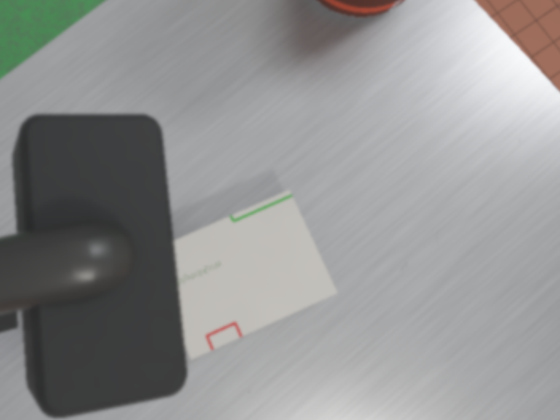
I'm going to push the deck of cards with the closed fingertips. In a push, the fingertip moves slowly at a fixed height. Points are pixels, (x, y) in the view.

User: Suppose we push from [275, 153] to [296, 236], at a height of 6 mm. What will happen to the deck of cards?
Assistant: It slides, and turns clockwise by about 30° (seen from above).
